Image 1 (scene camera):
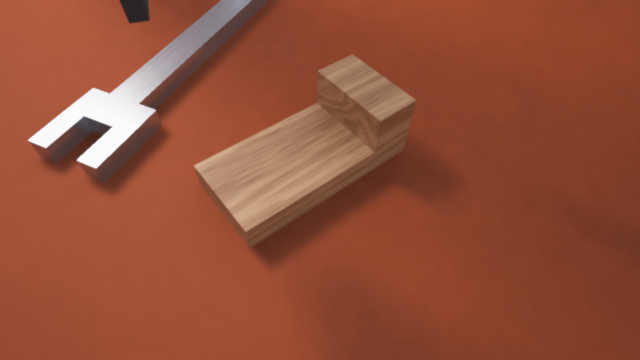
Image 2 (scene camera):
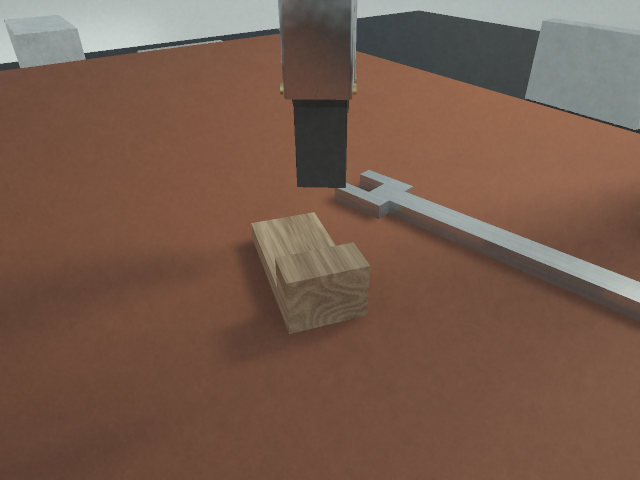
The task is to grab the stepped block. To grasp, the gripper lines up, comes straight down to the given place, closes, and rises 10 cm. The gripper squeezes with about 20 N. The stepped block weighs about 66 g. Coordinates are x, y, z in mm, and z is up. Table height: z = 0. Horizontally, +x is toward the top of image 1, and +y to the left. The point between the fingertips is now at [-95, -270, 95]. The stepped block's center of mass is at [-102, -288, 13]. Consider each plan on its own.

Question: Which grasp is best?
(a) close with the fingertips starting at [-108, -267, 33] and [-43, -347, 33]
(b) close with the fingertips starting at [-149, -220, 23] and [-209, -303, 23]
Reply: (a)

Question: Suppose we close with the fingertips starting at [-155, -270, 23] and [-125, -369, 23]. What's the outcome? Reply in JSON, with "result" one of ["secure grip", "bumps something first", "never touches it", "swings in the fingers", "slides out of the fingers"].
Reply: {"result": "never touches it"}

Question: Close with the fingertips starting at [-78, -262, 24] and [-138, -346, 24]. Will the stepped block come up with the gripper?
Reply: No

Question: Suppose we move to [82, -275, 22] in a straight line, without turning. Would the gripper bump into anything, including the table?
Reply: No.

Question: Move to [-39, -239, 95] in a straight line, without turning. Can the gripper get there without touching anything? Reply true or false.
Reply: true
